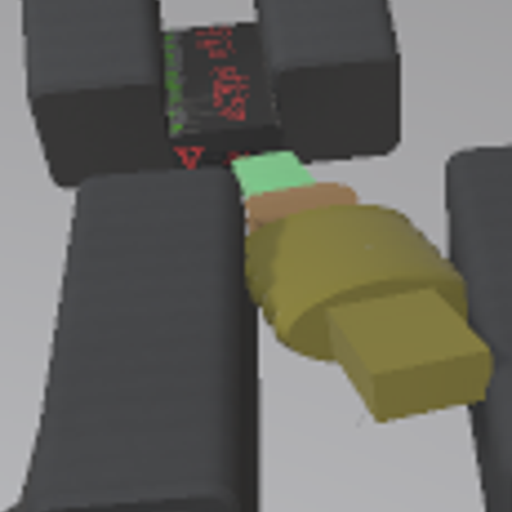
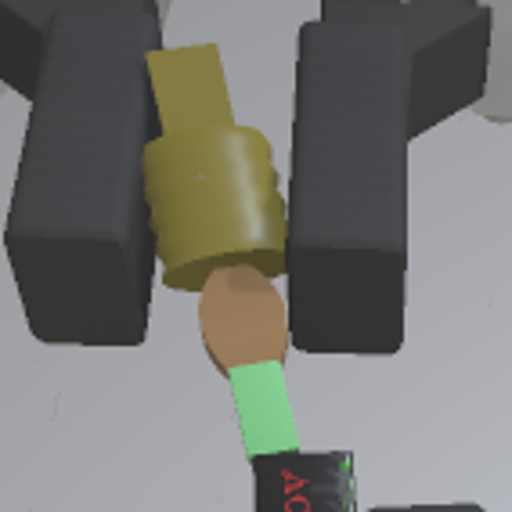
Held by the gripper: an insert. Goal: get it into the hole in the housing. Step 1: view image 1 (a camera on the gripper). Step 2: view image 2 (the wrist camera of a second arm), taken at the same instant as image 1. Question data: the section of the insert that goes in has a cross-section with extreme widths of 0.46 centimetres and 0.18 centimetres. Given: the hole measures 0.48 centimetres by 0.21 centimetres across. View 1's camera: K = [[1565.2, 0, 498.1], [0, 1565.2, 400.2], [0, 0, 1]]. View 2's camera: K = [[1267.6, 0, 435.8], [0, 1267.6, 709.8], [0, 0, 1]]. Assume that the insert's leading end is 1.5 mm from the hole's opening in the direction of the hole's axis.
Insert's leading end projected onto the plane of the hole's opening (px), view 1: (260, 158)
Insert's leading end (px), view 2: (274, 456)
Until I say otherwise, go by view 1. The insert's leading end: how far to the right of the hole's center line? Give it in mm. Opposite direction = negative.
2.5
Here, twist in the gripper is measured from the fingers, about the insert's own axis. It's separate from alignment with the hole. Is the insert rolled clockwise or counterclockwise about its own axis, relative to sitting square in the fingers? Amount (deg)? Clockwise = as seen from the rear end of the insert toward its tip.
Counterclockwise, 1.3 deg
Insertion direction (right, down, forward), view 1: [-0.20, -0.53, 0.82]
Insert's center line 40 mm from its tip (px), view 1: (418, 366)
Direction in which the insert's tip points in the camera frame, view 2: [0.24, 0.94, -0.24]
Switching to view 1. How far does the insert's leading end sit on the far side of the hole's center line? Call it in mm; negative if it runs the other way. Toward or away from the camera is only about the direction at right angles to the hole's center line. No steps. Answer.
-0.1
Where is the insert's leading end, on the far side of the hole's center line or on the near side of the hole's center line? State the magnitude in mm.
Near side, 0.1 mm
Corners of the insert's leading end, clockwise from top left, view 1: (231, 159), (289, 149), (292, 172), (234, 181)
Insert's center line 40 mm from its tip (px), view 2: (188, 83)
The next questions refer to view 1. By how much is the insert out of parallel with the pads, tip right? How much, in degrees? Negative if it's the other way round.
-13.7
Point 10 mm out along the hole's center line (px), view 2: (298, 376)
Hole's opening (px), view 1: (229, 164)
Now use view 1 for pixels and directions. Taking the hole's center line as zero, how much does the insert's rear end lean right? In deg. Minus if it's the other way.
9.3
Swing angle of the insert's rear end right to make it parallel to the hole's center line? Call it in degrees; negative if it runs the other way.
-9.3
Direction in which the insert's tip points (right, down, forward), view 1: [-0.35, -0.41, 0.84]
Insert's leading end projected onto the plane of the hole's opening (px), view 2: (275, 471)
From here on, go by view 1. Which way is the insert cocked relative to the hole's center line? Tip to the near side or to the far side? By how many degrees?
Far side, 6.2 deg
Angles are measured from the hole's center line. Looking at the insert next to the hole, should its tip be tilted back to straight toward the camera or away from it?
Its tip should be tilted back toward the camera.
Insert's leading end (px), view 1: (262, 165)
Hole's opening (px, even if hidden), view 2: (303, 471)
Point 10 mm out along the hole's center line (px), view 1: (237, 219)
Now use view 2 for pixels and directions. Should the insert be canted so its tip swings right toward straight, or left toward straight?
Left
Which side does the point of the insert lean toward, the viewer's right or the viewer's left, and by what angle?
The viewer's right, 9.2°
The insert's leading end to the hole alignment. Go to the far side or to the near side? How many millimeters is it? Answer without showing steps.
Far side, 0.2 mm
